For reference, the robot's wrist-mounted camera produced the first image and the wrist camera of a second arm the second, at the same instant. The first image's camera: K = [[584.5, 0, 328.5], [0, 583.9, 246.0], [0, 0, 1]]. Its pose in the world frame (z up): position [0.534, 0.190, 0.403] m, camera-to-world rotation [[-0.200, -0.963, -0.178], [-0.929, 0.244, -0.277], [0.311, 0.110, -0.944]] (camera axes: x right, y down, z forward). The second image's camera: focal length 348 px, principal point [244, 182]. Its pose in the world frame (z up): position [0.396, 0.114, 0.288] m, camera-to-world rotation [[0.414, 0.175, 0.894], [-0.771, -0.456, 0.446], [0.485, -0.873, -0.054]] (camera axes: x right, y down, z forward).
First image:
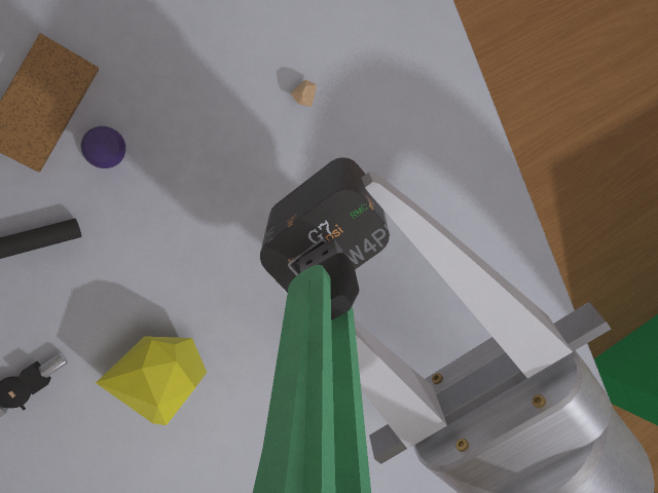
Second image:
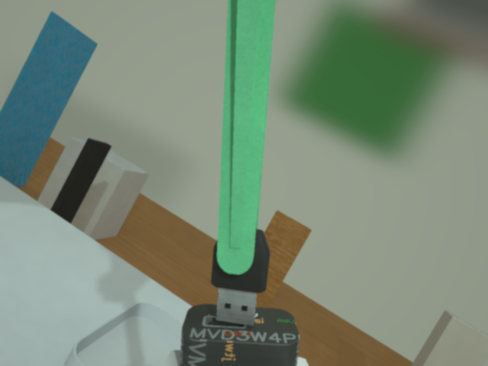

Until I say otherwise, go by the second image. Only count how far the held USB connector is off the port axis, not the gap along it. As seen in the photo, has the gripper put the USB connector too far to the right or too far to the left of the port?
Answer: It has put it too far to the right.
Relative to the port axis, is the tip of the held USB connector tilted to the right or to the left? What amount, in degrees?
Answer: 1° left
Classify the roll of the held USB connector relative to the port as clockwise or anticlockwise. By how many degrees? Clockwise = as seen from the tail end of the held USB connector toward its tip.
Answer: 6° clockwise
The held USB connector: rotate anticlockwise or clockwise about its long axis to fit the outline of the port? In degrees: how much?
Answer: 6° anticlockwise
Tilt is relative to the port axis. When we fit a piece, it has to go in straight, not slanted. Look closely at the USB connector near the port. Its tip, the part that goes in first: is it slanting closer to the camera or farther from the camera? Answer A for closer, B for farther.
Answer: B
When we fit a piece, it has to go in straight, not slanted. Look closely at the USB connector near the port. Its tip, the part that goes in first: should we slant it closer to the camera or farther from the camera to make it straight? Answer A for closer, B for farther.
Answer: A
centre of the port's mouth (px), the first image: [311, 258]
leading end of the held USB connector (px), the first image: [320, 253]
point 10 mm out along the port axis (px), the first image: [310, 274]
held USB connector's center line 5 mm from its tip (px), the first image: [321, 262]
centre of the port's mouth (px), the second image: [224, 322]
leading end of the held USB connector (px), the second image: [235, 319]
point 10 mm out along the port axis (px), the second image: [226, 292]
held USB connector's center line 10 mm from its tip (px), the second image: [238, 291]
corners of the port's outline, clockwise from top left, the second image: [205, 317], [244, 319], [244, 327], [204, 325]
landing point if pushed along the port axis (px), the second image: [235, 322]
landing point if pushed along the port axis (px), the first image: [320, 252]
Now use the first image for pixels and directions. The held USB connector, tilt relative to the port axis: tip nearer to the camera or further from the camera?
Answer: nearer
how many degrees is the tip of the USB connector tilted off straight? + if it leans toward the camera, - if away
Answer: +3°
